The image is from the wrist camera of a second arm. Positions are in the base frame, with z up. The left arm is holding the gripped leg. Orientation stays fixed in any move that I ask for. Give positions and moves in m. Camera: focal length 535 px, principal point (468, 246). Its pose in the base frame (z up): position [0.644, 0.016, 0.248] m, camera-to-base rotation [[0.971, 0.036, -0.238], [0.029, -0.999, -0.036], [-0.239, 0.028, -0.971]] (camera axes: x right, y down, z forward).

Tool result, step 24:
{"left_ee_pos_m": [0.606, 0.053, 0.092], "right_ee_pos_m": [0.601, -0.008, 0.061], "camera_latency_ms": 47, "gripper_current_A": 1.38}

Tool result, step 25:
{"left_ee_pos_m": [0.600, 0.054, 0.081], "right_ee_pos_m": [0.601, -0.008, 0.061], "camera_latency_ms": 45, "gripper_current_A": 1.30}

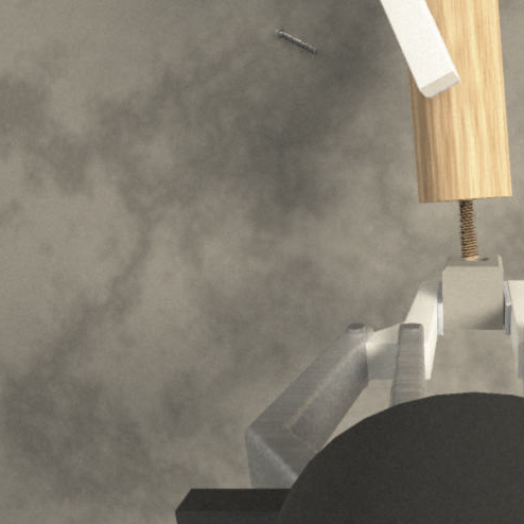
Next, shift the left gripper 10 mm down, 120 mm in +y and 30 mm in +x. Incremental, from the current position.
[0.030, 0.120, -0.010]

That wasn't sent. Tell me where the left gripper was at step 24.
[0.606, 0.053, 0.092]

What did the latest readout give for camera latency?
45 ms
